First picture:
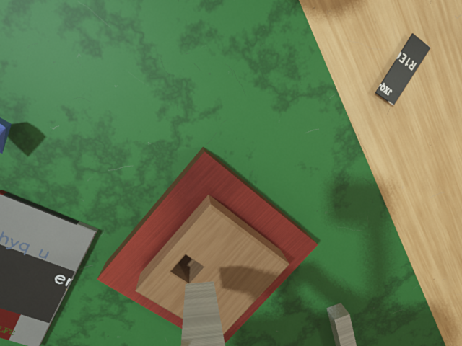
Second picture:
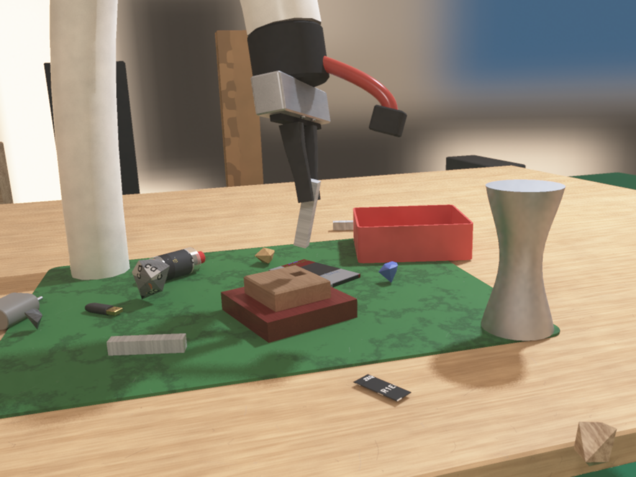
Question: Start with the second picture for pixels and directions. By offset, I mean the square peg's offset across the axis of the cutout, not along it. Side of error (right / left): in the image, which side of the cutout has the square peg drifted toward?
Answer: Right

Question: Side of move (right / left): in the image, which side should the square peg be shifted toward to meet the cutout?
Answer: Left

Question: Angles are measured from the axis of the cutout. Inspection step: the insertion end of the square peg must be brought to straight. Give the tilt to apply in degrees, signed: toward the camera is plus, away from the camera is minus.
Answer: 3.7°

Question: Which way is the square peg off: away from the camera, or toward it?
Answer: toward

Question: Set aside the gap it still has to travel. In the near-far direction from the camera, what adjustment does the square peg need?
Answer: Move it farther from the camera.

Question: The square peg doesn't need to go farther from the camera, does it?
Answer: Yes, it does.

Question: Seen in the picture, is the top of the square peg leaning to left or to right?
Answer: right

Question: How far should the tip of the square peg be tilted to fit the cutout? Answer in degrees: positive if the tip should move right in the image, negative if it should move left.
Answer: +12.2°
